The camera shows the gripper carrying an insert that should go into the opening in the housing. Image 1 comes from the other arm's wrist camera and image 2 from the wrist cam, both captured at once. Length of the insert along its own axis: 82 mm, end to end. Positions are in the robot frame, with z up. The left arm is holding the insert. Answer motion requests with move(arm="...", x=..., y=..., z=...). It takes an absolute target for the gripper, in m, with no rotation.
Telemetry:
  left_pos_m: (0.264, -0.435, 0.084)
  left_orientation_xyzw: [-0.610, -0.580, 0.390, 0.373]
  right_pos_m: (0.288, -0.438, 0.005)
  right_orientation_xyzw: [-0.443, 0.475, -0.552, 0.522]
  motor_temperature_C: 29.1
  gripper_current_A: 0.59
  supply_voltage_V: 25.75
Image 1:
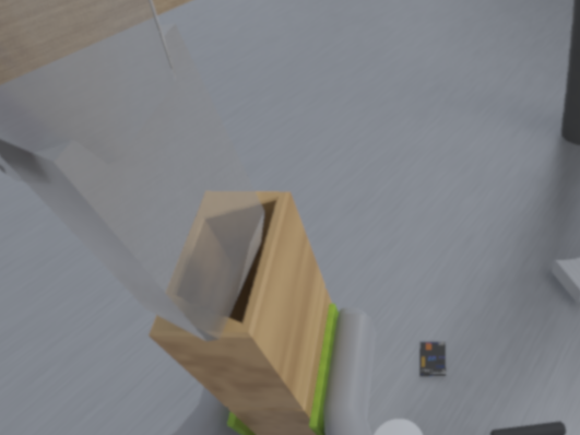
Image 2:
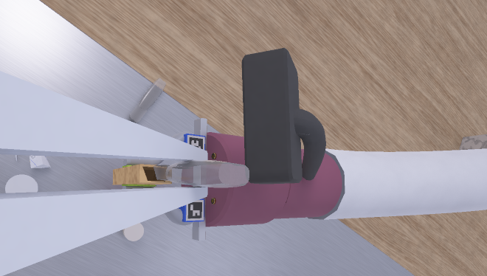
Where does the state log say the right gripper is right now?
(0.288, -0.438, 0.005)
